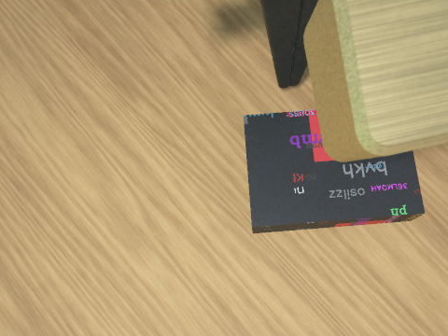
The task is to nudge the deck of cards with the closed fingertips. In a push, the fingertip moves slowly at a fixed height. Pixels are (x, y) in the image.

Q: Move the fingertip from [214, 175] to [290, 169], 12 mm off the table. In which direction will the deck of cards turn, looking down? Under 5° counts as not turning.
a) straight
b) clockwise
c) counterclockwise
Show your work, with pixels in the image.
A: In the image, it goes mostly right.
The center of mass is at [327, 168].
The push's line passes through the center of mass.
Pushing right, through the center of mass, slides it with almost no turn.
Answer: a
